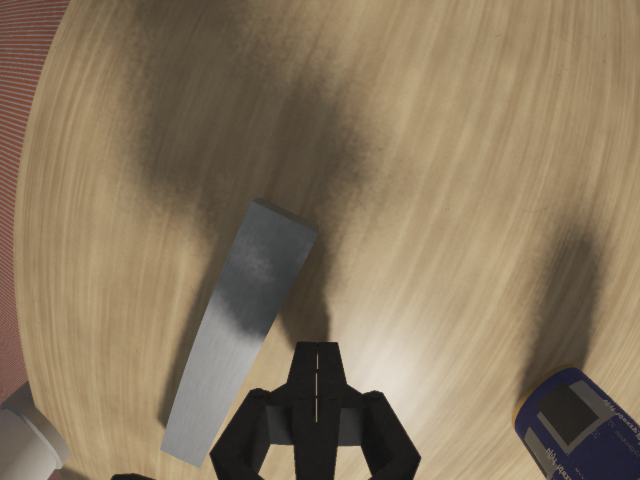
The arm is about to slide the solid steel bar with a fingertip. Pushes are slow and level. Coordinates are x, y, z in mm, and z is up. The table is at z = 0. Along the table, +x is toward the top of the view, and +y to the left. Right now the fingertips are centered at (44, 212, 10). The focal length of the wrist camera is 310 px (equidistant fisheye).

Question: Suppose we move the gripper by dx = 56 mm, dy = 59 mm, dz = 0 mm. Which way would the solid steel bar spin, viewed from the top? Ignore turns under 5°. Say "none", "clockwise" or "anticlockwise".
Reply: anticlockwise
